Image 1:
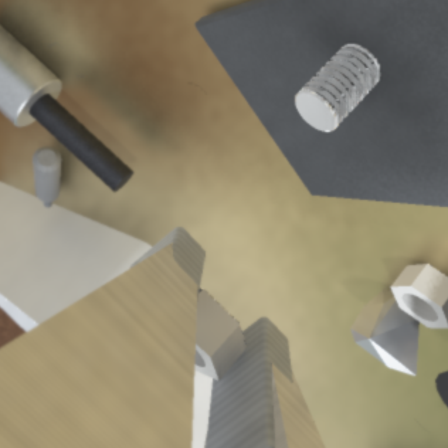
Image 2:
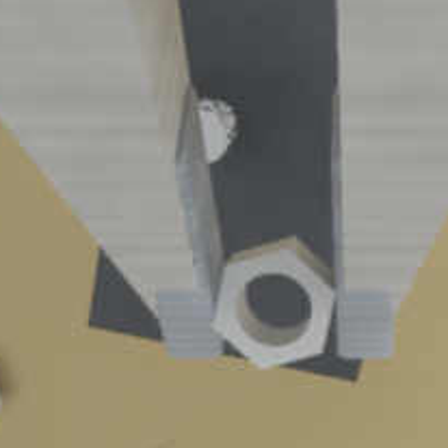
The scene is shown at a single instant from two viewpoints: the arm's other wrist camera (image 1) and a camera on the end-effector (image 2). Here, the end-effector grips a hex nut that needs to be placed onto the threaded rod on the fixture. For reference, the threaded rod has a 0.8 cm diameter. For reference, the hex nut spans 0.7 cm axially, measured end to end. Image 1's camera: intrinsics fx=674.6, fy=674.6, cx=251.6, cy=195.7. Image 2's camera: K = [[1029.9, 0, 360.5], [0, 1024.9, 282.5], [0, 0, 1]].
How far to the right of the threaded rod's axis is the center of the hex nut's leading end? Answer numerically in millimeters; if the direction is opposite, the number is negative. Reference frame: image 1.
9.3
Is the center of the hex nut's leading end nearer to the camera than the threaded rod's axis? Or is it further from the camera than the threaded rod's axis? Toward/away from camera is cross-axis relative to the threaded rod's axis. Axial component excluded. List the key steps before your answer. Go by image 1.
Image 1: leading end at [213, 314], threaded rod at [314, 112]
Image 2: leading end at [281, 294], threaded rod at [199, 138]
Let g be the gap along the axis, d the offset away from image 1's camera, and s the offset to the right in image 1
s ≈ 9.3 mm
In image 1 it looks 33.0 mm out along the axis: 0.86 g + 0.51 d - 0.03 s = 33.0
In image 2 it looks 19.0 mm across the axis (right is positive): 0.83 d + 0.56 s = 19.0
Solving: g = 28.8 mm, d = 16.6 mm
Answer: further
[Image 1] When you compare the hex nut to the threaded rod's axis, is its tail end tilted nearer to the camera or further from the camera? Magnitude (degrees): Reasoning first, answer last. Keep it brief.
Leading end at [213, 314]
10 mm back along its center line: [169, 362]
If it were straight, that would be at [169, 364]
The difference has a component of 0.7 px nearer to the camera
At about 0.91 px/mm, that's 0.7 / 0.91 = 0.8 mm
Its tail end leans asin(0.8 / 10) = 5° that way, so its leading end points further from the camera
Answer: 5 degrees nearer
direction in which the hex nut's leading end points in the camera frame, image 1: [0.64, -0.63, 0.44]
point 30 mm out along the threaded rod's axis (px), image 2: [160, 186]
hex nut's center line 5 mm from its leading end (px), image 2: [275, 305]
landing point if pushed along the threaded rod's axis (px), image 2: [295, 229]
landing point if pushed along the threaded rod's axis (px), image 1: [324, 189]
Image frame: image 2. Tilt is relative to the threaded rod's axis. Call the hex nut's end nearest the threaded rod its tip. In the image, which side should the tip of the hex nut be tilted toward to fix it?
Left
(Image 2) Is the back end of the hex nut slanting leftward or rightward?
It slants leftward.
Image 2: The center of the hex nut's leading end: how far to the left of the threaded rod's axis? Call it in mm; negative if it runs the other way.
-13.4
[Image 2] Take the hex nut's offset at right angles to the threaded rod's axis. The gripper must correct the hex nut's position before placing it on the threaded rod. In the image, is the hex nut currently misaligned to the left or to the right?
To the right
